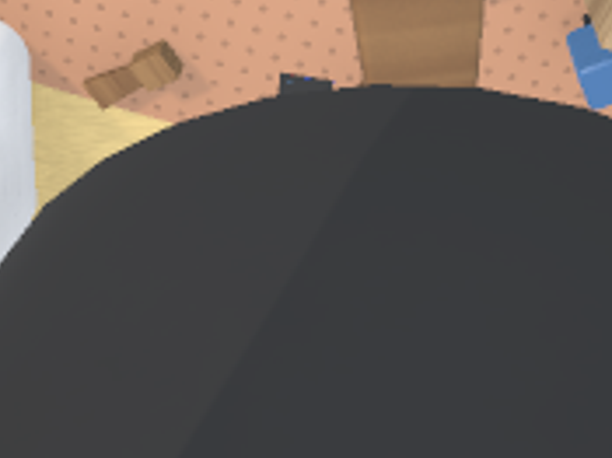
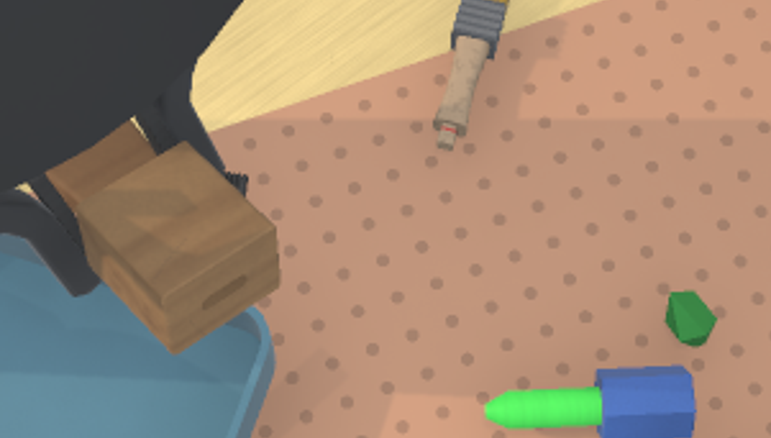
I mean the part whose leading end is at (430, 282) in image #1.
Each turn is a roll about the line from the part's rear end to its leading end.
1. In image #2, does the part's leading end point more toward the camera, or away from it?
Toward
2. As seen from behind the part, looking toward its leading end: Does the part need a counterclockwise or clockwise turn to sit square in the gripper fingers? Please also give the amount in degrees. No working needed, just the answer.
Clockwise, 14.4°
